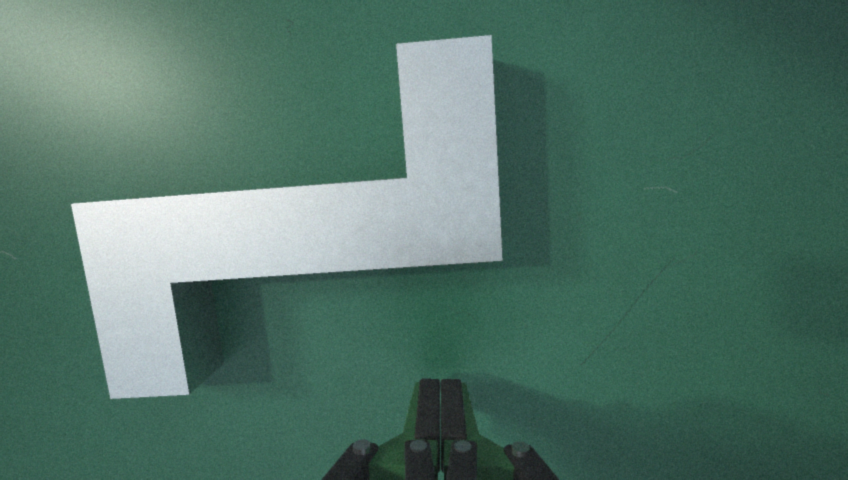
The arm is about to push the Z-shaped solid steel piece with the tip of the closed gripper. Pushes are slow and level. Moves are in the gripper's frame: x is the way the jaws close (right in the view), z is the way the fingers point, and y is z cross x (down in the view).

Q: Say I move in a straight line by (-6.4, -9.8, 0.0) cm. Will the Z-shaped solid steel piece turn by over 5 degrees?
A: Yes.

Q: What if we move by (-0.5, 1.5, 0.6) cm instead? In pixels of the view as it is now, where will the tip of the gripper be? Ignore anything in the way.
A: (426, 422)

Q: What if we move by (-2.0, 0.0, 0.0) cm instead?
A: (386, 393)

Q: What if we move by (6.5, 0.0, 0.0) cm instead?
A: (625, 395)
